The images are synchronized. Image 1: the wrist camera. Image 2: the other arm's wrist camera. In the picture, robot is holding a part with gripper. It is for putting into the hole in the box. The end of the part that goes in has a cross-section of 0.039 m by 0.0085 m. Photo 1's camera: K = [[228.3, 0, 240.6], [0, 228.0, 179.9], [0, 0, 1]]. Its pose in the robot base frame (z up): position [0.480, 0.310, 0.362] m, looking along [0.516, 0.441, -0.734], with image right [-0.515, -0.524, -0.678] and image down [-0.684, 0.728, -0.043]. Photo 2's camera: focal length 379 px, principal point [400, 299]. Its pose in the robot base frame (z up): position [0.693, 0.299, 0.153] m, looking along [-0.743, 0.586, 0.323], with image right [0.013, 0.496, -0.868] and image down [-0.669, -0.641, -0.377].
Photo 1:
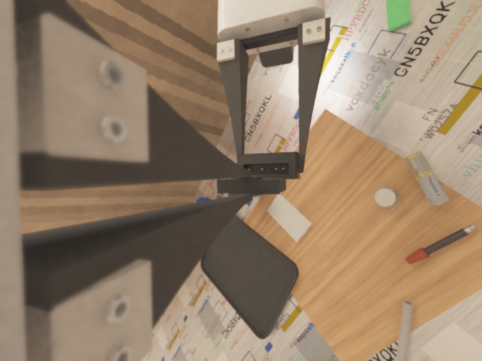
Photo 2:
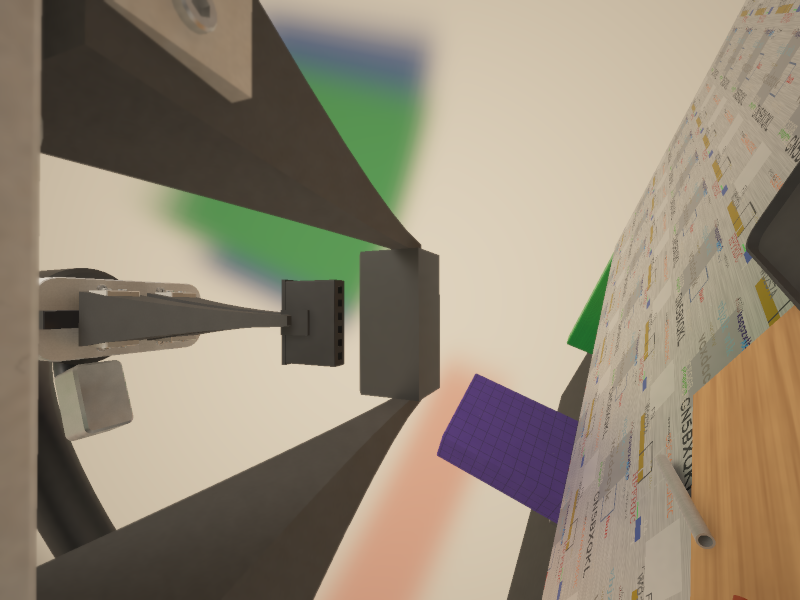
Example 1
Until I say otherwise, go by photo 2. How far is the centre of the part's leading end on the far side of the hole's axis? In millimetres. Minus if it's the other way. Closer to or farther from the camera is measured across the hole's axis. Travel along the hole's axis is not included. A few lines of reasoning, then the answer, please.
Photo 2: leading end at [339, 322], hole at [375, 320]
Photo 1: leading end at [259, 184], hole at [265, 168]
Let g be the gap along the axis, d the offset away from photo 2's camera, and s the offset downward in photo 2
s ≈ 1.2 mm
In photo 2 it looks 15.9 mm out along the axis: 0.88 g - 0.47 d = 15.9
In photo 1 it looks 11.8 mm across the axis (down is positive): 0.99 d - 0.15 s = 11.8
Solving: g = 24.5 mm, d = 12.1 mm
Answer: 12.1

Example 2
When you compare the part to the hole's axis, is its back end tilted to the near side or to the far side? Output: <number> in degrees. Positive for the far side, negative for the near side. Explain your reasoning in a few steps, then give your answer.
Leading end at [339, 322]
20 mm back along its center line: [304, 322]
If it were straight, that would be at [304, 322]
The difference has a component of 0.0 px to the near side
At about 1.35 px/mm, that's 0.0 / 1.35 = 0.0 mm
Its back end leans asin(0.0 / 20) = 0° that way
Answer: 0

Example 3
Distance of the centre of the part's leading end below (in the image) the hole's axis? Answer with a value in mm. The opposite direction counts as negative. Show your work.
Leading end at [339, 322], hole at [375, 320]
Gap along the axis ≈ 24.6 mm
Pushed straight in, it lands at [388, 323]
Its miss has a component of 3.0 px toward the bottom of the picture
Scale that way ≈ 2.43 px/mm
Offset = 3.0 / 2.43 = 1.2 mm
Answer: 1.2

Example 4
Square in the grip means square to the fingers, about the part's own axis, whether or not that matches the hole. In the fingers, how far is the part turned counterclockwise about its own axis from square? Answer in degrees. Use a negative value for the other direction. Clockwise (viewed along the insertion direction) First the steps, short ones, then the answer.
Across its leading end, its midline runs from [339, 279] to [339, 366]
Square in the fingers, that would run from [339, 279] to [339, 366]
So it's rolled about 0°
Answer: 0
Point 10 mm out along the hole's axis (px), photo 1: [262, 168]
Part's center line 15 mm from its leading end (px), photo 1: [253, 185]
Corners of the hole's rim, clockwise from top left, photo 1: [243, 164], [288, 162], [288, 174], [243, 174]
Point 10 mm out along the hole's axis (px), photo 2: [353, 320]
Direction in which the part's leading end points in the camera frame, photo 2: [0.91, -0.01, -0.41]
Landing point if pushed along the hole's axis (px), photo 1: [267, 183]
